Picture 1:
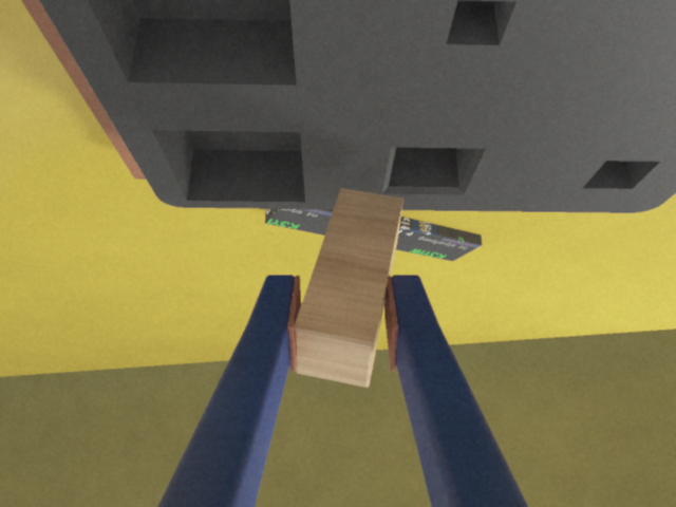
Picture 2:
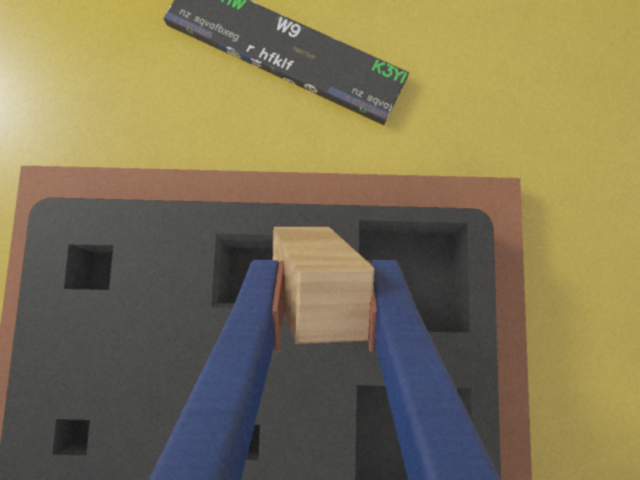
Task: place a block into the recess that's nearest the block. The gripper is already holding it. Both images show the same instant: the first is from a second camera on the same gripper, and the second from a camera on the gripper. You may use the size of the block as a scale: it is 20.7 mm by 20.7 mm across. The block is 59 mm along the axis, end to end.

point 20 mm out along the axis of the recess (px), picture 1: (434, 225)
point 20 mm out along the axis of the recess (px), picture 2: (243, 265)
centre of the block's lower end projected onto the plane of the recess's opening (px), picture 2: (302, 258)
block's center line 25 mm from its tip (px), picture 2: (312, 271)
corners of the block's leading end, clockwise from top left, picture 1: (343, 188), (401, 198), (395, 241), (341, 231)
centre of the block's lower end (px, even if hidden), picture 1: (369, 215)

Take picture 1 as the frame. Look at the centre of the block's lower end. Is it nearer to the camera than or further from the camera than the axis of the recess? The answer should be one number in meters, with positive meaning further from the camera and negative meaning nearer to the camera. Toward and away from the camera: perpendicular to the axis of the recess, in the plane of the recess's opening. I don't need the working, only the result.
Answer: 0.0026
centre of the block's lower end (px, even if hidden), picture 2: (300, 253)

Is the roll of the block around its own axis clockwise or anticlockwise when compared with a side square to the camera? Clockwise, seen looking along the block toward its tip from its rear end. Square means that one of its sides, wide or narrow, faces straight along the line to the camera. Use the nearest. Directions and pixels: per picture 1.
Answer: anticlockwise
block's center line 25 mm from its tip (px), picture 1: (356, 268)
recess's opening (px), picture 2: (250, 271)

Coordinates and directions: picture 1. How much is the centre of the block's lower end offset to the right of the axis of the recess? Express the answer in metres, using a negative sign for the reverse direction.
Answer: -0.0210

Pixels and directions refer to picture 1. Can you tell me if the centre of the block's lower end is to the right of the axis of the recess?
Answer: no
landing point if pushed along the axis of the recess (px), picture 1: (369, 180)
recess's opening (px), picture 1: (430, 172)
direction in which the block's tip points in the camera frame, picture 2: [-0.20, -0.22, 0.96]
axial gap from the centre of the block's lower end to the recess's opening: 0.0138 m

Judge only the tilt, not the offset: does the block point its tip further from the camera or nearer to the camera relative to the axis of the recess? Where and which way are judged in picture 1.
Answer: further

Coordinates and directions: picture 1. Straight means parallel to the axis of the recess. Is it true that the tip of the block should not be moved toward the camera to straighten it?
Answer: No
